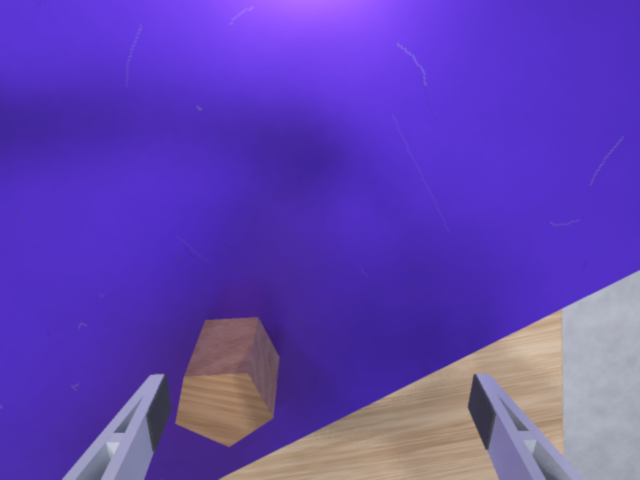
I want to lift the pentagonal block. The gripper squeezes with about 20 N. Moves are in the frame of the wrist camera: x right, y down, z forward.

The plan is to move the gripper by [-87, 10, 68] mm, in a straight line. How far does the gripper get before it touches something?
About 94 mm
